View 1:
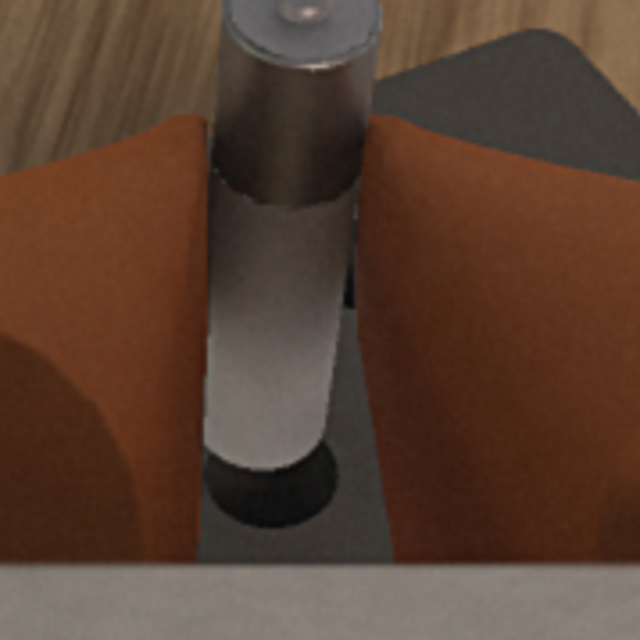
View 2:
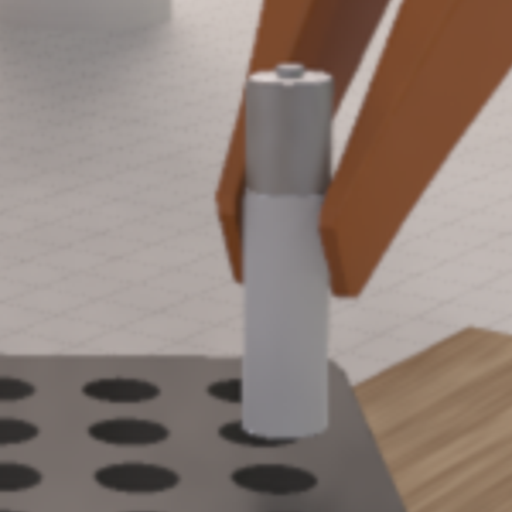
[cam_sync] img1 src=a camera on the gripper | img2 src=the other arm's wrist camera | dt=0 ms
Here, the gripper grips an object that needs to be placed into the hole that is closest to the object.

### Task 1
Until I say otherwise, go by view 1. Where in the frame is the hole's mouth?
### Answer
(271, 473)
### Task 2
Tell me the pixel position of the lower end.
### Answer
(259, 417)
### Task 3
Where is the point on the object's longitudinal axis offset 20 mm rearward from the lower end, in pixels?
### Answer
(276, 251)
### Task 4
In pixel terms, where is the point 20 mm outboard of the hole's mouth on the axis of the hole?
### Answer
(274, 307)
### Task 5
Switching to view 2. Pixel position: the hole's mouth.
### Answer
(274, 479)
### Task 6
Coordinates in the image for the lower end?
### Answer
(284, 429)
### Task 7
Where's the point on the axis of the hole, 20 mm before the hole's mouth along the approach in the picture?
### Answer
(282, 327)
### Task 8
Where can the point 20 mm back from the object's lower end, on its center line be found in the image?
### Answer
(286, 272)
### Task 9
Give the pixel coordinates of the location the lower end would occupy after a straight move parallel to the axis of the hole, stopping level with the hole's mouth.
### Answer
(281, 480)
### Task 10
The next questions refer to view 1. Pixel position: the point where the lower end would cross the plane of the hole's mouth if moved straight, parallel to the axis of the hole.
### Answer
(258, 471)
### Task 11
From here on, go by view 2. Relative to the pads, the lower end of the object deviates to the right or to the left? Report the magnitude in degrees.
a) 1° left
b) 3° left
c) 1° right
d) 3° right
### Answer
d
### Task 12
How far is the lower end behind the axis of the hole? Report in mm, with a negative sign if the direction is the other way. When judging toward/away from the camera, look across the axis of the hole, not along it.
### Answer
-0.5
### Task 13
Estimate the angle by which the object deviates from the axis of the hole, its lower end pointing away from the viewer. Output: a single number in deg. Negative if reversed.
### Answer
-4
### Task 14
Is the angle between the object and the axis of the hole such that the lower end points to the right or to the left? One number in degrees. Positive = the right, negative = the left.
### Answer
2
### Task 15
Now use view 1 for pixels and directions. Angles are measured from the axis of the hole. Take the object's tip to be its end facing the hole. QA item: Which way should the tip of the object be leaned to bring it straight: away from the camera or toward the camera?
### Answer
The tip should be leaned 3° toward the camera.
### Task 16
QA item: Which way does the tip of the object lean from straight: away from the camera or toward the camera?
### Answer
The tip leans 3° away from the camera.
